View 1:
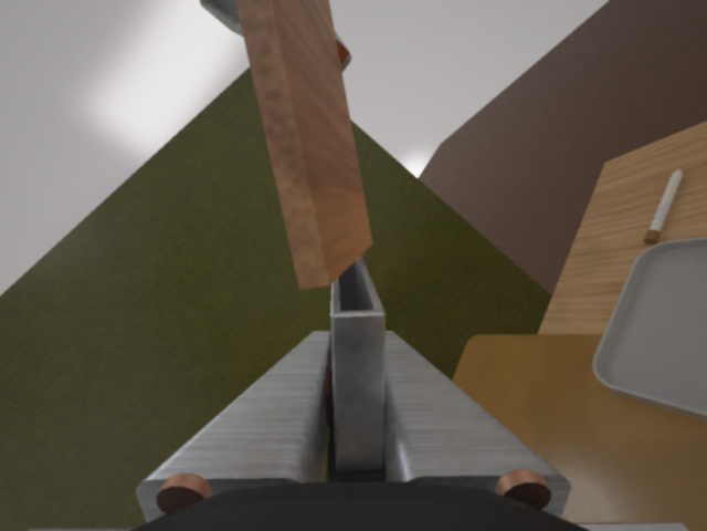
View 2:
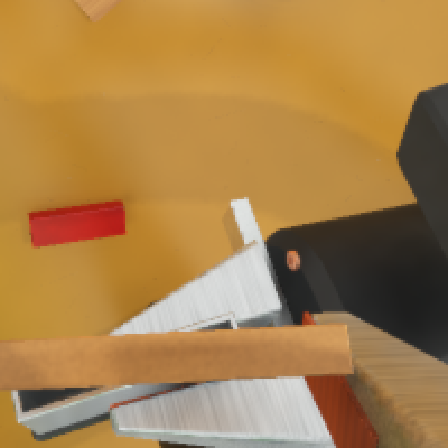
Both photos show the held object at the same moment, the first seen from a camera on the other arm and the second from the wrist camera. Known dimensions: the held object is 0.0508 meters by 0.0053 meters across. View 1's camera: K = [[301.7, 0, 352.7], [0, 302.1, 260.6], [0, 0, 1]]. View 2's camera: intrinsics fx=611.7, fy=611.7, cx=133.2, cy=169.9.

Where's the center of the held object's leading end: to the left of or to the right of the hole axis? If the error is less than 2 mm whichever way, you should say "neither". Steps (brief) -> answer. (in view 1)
Leading end at (348, 259), hole at (350, 271)
Gap along the axis ≈ 3.4 mm
Pushed straight in, it lands at (348, 273)
Its miss has a component of 2.2 px left
Scale that way ≈ 4.01 px/mm
Offset = 2.2 / 4.01 = 0.5 mm
Answer: neither

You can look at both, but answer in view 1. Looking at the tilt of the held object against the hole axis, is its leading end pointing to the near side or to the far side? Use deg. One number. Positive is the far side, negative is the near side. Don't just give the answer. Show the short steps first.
If it were straight, the held object would be seen about 78° from end-on
It's seen about 82° from end-on
Its rear end leans 82 - 78 = 4° to the far side, so its leading end points to the near side
Answer: -4

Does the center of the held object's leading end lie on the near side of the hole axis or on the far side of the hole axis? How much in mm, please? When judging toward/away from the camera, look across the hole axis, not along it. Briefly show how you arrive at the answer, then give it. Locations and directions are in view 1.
Leading end at (348, 259), hole at (350, 271)
Gap along the axis ≈ 3.4 mm
Pushed straight in, it lands at (348, 273)
Its miss has a component of 1.5 px to the near side
Scale that way ≈ 1.03 px/mm
Offset = 1.5 / 1.03 = 1.5 mm
Answer: 1.5 mm to the near side

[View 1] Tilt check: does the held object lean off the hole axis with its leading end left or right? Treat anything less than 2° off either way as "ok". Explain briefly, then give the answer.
Leading end at (348, 259)
50 mm back along its center line: (305, 38)
If it were straight, that would be at (343, 24)
The difference has a component of 40.0 px left
At about 4.68 px/mm, that's 40.0 / 4.68 = 8.5 mm
Its rear end leans asin(8.5 / 50) = 10° that way, so its leading end points right
Answer: right

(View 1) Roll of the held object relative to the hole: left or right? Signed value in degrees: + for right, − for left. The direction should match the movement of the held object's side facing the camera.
-15
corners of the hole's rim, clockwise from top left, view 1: (338, 252), (355, 252), (374, 309), (340, 310)
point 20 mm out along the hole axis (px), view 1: (349, 190)
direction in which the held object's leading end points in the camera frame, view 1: [0.19, 0.97, 0.15]
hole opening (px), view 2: (129, 364)
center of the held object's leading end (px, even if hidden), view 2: (136, 362)
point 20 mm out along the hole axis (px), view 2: (127, 345)
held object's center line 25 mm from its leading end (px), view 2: (132, 361)
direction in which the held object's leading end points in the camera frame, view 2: [0.04, 0.30, 0.95]
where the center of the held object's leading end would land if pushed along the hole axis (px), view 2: (136, 365)

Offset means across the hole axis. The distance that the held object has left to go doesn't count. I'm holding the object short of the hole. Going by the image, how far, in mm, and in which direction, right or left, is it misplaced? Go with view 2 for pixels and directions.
1.6 mm, right

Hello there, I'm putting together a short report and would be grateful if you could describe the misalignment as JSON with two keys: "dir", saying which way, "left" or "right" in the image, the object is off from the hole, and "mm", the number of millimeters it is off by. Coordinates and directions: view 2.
{"dir": "right", "mm": 1.6}
